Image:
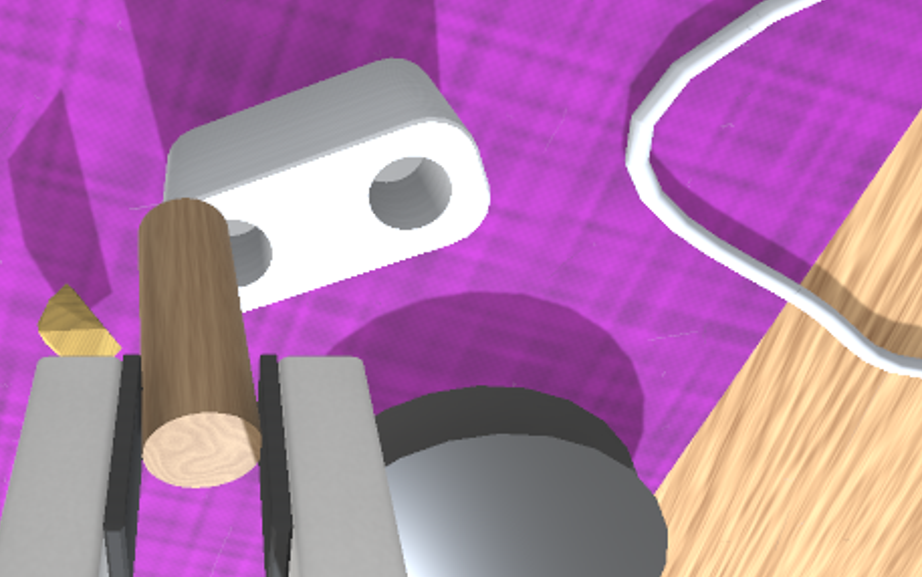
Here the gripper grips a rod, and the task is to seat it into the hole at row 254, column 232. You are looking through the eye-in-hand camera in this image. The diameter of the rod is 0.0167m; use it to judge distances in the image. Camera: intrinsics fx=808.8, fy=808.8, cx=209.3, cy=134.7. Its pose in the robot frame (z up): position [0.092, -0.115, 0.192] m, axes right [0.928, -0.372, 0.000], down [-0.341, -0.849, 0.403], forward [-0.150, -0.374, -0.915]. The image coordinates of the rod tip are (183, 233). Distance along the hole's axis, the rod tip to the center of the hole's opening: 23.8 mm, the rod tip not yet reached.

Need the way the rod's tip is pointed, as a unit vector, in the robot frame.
[-0.02, 0.19, -0.98]
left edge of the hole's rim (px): (192, 254)
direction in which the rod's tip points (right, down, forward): [-0.09, -0.55, 0.83]
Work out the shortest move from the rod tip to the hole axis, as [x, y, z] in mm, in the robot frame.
[1.9, -21.7, 0.0]
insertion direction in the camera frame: [0.00, -0.40, 0.92]
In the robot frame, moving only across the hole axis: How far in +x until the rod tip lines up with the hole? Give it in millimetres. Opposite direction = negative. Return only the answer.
2
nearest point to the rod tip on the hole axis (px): (235, 320)
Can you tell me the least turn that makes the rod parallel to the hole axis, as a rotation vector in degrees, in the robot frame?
[-11, -1, 0]
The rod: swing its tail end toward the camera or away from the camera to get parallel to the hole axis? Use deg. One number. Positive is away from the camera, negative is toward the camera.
-10
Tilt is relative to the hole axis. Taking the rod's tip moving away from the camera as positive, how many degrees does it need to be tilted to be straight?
10°
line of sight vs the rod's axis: 41 degrees
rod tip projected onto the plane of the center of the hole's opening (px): (186, 175)
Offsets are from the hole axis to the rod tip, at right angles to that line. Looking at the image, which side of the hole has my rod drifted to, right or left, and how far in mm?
Left, 10 mm
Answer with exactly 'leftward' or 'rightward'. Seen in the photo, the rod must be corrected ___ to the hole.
rightward
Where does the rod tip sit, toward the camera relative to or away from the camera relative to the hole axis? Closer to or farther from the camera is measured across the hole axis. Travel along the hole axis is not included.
toward
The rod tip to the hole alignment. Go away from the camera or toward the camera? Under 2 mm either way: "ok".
away
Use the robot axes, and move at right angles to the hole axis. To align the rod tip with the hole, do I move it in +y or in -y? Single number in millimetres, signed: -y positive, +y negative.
22
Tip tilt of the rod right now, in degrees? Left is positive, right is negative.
+5°
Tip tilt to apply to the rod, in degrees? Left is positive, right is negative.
-5°
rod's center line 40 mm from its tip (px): (200, 416)
